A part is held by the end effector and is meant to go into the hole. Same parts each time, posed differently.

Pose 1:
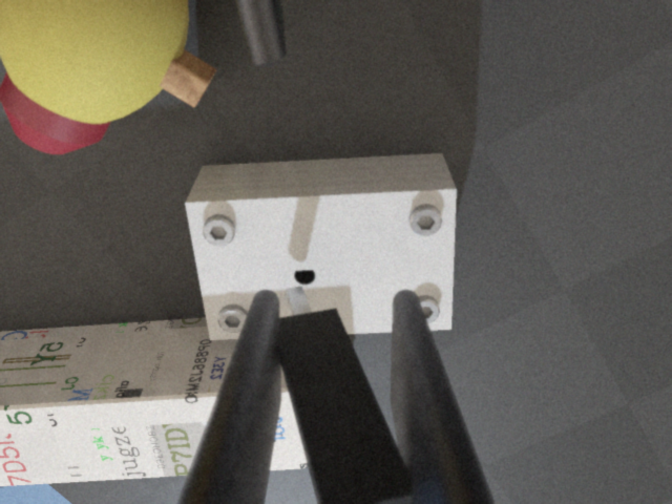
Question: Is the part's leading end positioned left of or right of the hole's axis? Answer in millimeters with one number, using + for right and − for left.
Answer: -1.7
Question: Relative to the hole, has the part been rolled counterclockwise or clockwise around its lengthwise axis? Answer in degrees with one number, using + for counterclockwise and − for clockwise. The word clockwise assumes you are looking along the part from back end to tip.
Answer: 0
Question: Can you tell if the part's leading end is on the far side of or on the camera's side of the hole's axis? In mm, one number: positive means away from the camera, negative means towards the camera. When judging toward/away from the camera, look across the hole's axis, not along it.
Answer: 1.6
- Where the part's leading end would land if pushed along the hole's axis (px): (295, 282)
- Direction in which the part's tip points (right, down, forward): [-0.23, -0.45, 0.87]
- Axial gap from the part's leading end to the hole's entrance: 3.4 mm

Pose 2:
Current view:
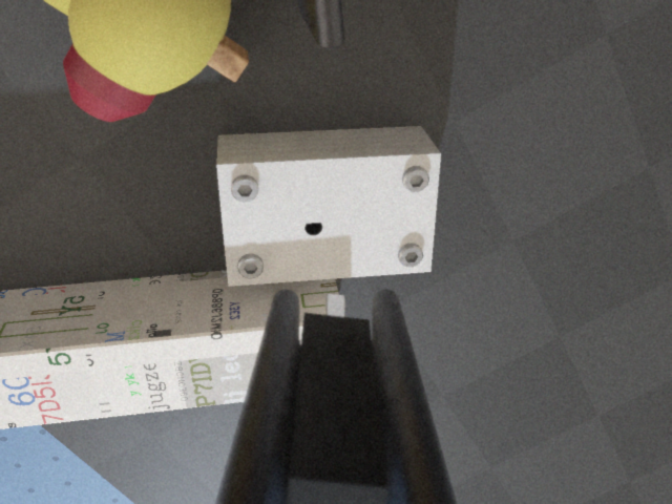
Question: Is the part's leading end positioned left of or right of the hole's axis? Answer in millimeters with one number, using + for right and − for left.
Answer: 1.0
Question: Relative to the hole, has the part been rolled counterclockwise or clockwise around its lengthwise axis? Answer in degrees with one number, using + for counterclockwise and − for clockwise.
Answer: -8
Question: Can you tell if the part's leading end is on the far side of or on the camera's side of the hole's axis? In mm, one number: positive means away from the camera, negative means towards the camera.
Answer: 0.2
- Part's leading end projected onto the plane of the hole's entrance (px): (318, 227)
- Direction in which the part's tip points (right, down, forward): [0.00, -0.36, 0.93]
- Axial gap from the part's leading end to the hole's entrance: 29.0 mm

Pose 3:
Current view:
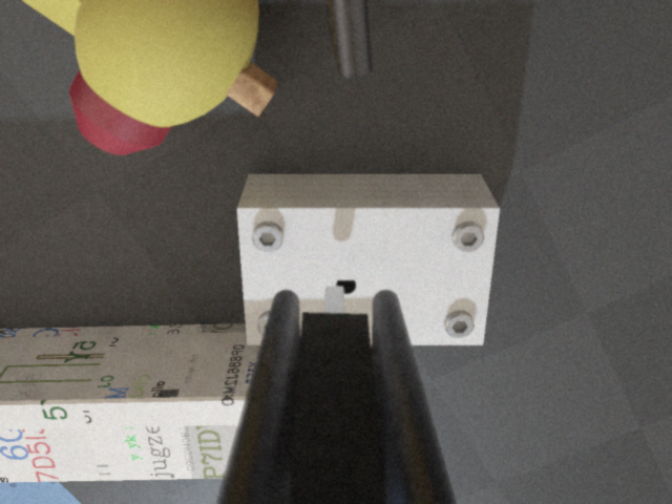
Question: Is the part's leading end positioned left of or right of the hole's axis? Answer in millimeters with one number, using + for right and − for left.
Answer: -2.3
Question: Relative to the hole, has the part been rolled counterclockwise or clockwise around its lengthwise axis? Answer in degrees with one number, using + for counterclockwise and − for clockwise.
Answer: -2
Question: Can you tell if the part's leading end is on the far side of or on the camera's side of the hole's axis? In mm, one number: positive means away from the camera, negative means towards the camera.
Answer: -1.8
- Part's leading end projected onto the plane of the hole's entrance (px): (334, 277)
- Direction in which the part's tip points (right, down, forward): [-0.01, -0.45, 0.89]
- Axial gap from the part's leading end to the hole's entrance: 5.1 mm
